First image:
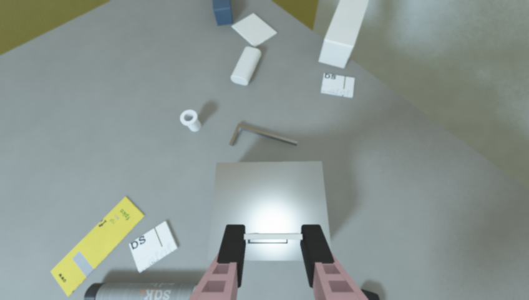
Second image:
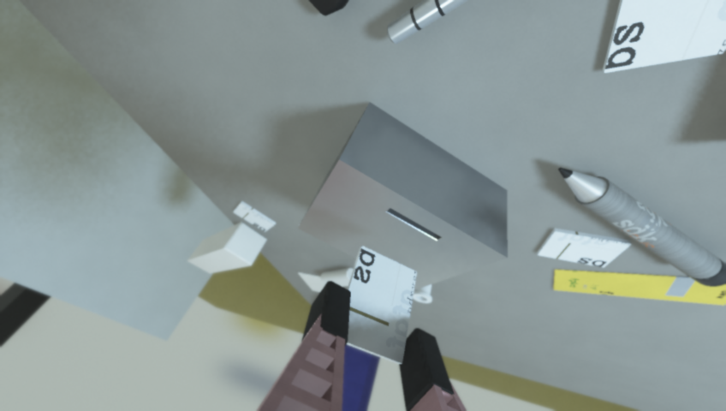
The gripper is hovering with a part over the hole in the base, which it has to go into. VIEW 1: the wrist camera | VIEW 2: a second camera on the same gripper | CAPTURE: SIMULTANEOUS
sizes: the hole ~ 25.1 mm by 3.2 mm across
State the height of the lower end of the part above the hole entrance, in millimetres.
17.2 mm
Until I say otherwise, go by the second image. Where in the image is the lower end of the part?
(388, 259)
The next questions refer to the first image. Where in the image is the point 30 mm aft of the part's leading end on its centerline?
(273, 236)
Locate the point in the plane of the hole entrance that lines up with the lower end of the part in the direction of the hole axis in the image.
(275, 233)
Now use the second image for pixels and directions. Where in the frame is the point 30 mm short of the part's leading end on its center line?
(369, 344)
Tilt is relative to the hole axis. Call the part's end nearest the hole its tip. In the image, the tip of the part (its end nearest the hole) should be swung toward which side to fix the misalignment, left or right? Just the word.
right
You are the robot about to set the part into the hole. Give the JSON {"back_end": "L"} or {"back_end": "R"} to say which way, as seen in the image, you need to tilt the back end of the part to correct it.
{"back_end": "L"}
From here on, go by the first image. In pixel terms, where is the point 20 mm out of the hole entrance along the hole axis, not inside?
(266, 242)
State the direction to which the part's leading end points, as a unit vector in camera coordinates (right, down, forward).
[0.09, 0.36, 0.93]
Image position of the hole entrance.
(267, 240)
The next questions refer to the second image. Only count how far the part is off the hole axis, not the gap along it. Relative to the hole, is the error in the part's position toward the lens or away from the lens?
Away from the lens
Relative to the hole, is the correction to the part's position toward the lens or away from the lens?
Toward the lens
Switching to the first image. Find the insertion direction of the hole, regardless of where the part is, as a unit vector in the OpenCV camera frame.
[0.04, 0.36, 0.93]
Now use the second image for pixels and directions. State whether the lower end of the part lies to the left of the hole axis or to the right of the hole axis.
left
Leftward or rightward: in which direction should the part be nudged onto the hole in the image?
Rightward
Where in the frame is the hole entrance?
(414, 224)
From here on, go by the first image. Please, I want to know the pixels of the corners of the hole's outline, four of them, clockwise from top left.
(247, 237), (287, 238), (287, 243), (247, 243)
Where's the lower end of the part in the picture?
(275, 234)
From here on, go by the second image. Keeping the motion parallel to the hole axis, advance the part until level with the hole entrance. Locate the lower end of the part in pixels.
(399, 222)
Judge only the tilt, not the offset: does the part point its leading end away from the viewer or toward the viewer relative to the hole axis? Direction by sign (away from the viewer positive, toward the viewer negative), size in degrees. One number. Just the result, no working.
-1
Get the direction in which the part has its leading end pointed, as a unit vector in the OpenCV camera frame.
[0.26, -0.78, 0.57]
